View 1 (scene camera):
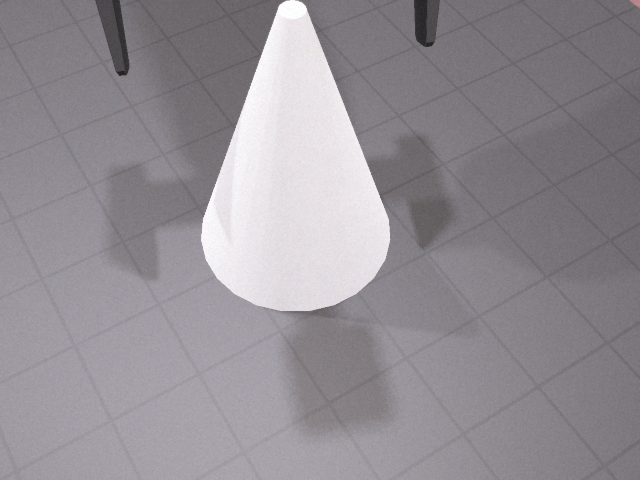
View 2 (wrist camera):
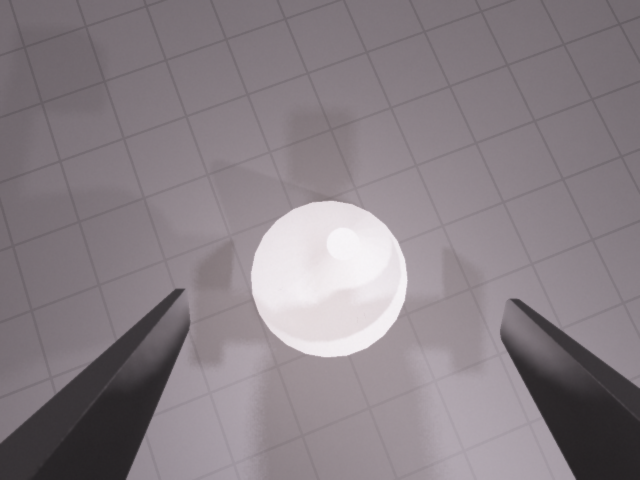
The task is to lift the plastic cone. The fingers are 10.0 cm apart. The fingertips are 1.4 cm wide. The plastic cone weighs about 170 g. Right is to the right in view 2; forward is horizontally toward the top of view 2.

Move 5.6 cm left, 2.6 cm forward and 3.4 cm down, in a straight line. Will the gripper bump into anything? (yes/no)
yes

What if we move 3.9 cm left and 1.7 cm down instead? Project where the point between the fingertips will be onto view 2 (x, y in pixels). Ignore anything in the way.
[232, 311]

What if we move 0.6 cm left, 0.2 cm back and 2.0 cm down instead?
[326, 317]
